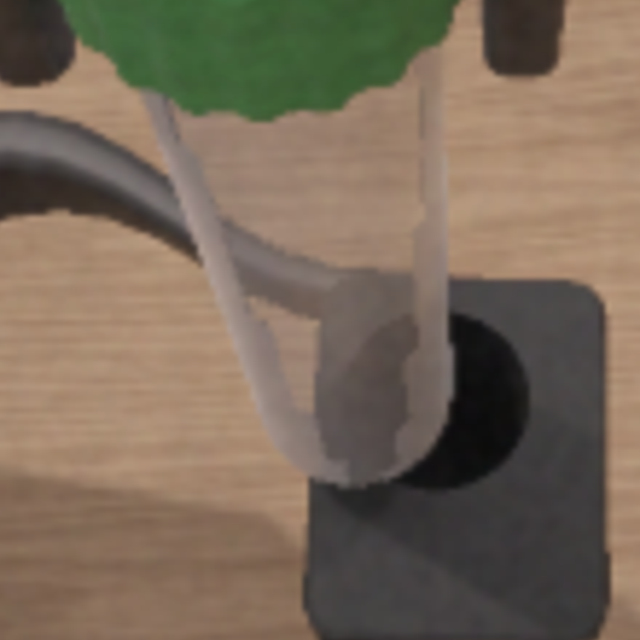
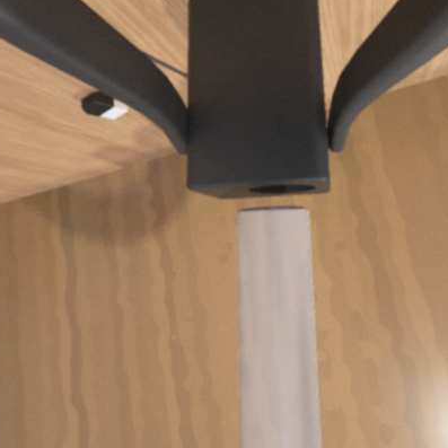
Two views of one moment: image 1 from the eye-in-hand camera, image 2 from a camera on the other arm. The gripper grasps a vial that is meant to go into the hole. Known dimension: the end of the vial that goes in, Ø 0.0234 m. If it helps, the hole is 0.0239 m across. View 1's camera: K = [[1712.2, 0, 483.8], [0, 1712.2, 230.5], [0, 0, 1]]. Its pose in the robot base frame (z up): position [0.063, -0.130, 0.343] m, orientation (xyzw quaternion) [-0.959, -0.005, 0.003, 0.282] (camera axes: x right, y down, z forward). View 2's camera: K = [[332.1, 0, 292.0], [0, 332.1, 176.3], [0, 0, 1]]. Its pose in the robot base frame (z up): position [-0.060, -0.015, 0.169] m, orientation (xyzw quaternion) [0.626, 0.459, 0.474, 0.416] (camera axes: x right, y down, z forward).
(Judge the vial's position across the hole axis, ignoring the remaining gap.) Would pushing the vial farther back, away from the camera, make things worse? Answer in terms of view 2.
No

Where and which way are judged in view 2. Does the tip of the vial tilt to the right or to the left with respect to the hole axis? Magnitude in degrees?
0°

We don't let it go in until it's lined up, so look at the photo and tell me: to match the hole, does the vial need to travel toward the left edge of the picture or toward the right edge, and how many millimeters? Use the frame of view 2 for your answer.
Toward the right edge, 3.5 mm

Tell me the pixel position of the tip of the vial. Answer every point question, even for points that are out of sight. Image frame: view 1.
(354, 394)

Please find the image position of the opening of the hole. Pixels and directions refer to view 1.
(436, 398)

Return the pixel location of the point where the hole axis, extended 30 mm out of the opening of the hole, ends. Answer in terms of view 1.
(434, 318)

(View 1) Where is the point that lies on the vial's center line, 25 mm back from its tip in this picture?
(342, 325)

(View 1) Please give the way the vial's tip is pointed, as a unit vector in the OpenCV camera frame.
[-0.01, 0.39, 0.92]

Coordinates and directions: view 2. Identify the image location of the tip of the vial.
(272, 209)

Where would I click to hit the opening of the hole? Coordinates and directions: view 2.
(282, 189)

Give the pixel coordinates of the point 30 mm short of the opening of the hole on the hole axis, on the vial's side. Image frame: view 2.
(286, 277)

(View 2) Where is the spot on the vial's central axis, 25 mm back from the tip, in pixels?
(275, 289)

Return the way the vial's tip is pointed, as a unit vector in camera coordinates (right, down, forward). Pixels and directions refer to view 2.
[-0.04, -0.98, 0.17]

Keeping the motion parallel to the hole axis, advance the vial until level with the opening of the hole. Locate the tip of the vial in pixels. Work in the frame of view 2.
(271, 186)

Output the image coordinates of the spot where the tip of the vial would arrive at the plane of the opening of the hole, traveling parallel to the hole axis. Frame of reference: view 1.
(358, 412)
